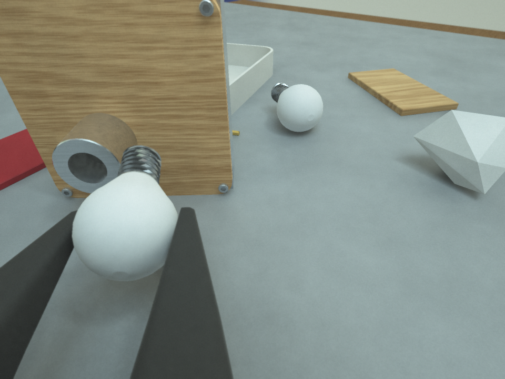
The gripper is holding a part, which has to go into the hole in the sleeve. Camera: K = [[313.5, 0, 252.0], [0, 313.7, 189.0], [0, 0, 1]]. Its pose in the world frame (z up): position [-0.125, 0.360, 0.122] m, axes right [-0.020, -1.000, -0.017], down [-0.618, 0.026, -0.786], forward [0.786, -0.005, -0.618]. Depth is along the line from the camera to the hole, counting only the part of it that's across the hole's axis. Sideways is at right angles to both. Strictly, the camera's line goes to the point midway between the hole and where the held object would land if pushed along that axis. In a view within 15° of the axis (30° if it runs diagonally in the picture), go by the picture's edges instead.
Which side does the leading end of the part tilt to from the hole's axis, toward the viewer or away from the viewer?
toward
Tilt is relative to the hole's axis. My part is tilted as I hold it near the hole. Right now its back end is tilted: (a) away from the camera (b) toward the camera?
a
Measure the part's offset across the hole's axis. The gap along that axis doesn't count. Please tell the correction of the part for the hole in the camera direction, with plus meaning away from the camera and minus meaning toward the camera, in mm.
+23.4 mm
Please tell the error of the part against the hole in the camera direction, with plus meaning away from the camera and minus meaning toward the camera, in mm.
-23.4 mm
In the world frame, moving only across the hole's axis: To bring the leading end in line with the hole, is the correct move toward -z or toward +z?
-z
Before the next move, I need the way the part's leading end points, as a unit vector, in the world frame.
[0.98, 0.08, 0.18]
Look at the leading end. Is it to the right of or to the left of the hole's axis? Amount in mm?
17.7 mm right
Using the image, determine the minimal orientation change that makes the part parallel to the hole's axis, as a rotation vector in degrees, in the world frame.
[0, 11, -4]
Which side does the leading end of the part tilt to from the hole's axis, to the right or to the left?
left
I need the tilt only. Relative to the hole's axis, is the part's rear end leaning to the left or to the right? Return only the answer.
right
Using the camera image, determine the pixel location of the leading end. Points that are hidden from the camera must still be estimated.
(142, 158)
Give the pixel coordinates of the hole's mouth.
(87, 168)
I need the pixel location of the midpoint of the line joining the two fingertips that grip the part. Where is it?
(134, 211)
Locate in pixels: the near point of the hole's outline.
(94, 155)
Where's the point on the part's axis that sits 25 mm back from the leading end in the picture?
(134, 201)
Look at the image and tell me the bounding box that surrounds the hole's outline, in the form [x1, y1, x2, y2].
[67, 152, 107, 183]
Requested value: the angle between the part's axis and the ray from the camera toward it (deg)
44
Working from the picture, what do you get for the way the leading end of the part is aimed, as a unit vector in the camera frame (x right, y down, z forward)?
[-0.10, -0.75, 0.66]
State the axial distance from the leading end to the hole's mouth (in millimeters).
3.8
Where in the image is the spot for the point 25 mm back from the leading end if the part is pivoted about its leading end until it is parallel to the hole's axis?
(126, 193)
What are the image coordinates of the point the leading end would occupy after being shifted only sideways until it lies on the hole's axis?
(84, 173)
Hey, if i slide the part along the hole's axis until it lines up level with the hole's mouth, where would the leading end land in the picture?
(144, 153)
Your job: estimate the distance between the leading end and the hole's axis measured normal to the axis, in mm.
29.3
